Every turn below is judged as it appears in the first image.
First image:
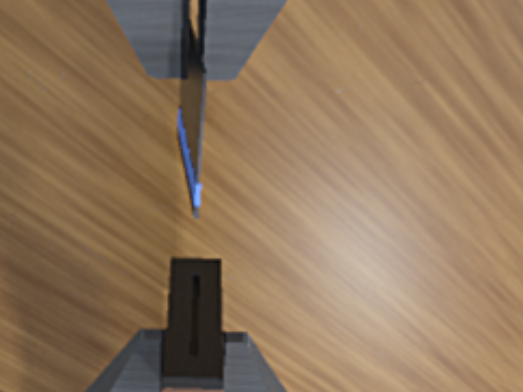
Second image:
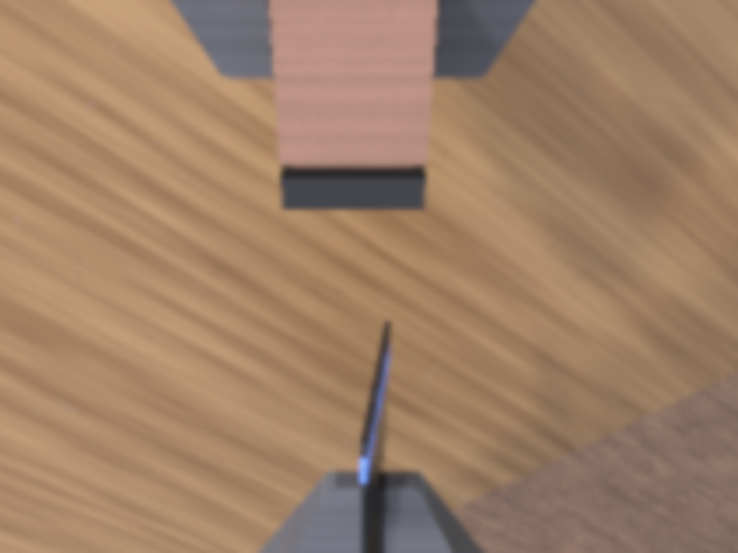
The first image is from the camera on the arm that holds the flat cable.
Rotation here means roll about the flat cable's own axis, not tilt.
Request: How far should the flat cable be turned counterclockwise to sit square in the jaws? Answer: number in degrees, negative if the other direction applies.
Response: -10
